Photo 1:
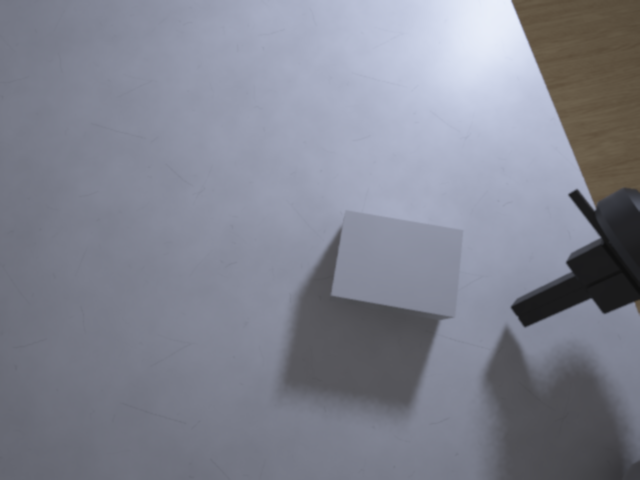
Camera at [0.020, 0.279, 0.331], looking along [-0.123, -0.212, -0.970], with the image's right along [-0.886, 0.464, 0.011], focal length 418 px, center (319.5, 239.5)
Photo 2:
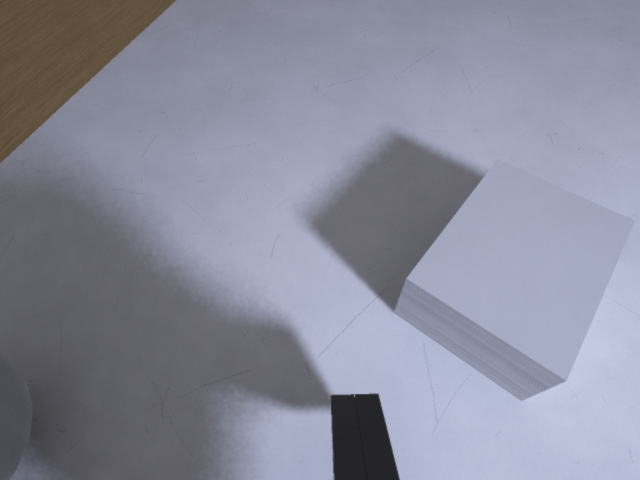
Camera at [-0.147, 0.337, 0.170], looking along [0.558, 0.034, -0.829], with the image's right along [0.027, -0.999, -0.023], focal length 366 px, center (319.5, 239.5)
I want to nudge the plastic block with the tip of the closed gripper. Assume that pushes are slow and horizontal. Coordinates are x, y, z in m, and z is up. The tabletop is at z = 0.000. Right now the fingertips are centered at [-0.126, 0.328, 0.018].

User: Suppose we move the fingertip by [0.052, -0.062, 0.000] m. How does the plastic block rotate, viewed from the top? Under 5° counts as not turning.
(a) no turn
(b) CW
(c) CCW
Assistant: a

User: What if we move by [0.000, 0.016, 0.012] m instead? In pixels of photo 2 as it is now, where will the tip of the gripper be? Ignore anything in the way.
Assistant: [311, 411]

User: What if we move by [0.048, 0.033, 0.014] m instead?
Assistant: [274, 284]

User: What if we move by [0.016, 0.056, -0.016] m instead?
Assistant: [225, 381]

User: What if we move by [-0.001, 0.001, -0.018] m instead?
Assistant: [349, 426]
